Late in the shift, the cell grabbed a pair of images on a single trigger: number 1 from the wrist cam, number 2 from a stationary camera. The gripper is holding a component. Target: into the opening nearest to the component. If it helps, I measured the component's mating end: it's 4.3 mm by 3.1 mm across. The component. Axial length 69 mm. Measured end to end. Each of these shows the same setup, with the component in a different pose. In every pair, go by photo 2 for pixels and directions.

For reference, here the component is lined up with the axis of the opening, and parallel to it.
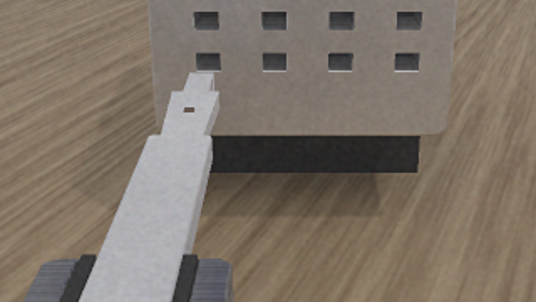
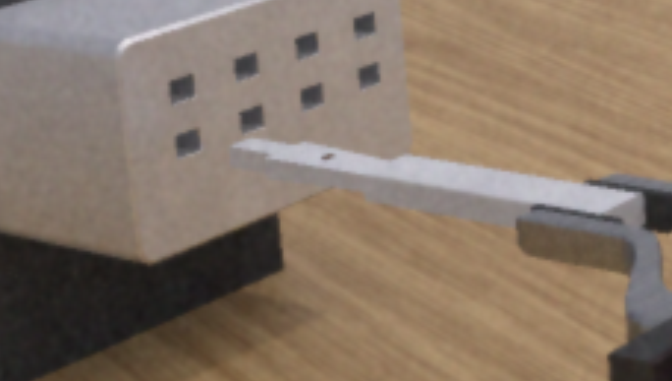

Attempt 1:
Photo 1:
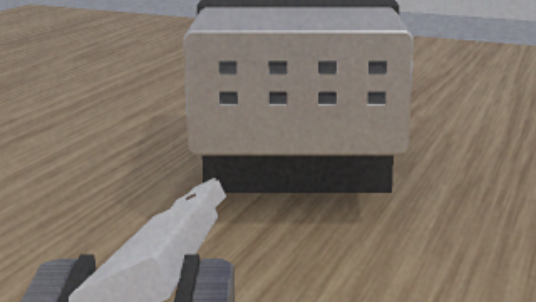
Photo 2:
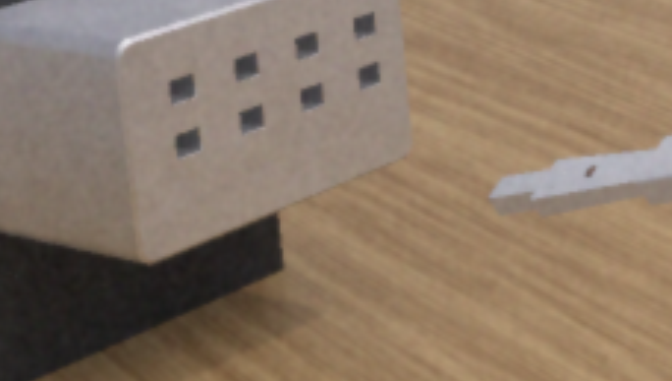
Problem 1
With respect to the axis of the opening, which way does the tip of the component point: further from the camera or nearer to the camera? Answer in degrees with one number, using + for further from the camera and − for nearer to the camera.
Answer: 7
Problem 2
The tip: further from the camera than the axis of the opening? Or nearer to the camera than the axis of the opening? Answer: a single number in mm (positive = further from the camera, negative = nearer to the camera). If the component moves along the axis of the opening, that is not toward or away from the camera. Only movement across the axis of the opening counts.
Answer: 1.1
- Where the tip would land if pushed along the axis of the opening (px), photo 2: (194, 143)
